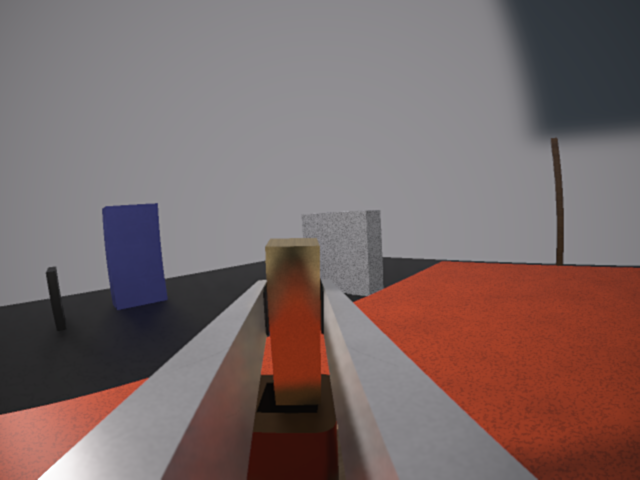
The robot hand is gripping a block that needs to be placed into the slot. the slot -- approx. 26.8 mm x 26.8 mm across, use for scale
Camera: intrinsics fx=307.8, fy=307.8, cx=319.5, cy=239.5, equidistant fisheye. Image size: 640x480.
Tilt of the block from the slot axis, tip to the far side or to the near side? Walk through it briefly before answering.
Tip at x=298, y=391
50 mm back along its center line: x=294, y=290
If it were straight, that would be at x=288, y=288
The difference has a component of 2.3 px to the near side
At about 0.58 px/mm, that's 2.3 / 0.58 = 4.0 mm
Its top leans asin(4.0 / 50) = 5° that way, so its tip points to the far side
Final answer: far side
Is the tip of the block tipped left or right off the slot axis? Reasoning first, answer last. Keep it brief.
Tip at x=298, y=391
50 mm back along its center line: x=294, y=290
If it were straight, that would be at x=288, y=288
The difference has a component of 5.1 px right
At about 2.46 px/mm, that's 5.1 / 2.46 = 2.1 mm
Its top leans asin(2.1 / 50) = 2° that way, so its tip points left
Final answer: left
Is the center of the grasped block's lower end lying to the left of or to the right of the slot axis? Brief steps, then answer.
Tip at x=298, y=391, slot at x=289, y=396
Gap along the axis ≈ 2.8 mm
Pushed straight in, it lands at x=299, y=396
Its miss has a component of 9.3 px right
Scale that way ≈ 2.15 px/mm
Offset = 9.3 / 2.15 = 4.3 mm
Final answer: right
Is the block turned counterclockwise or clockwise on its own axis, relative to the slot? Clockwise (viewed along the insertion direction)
counterclockwise
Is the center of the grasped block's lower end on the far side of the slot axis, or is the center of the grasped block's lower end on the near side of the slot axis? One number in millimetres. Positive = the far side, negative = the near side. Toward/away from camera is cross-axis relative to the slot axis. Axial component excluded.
-0.9
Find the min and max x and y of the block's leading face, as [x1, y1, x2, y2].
[276, 379, 321, 405]
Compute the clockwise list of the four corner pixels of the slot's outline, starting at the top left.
x=266, y=382, x=319, y=381, x=317, y=412, x=255, y=412
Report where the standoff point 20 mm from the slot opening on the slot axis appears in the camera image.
x=285, y=359
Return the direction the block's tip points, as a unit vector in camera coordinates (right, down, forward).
[0.01, 0.99, 0.15]
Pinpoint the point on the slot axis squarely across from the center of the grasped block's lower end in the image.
x=289, y=391
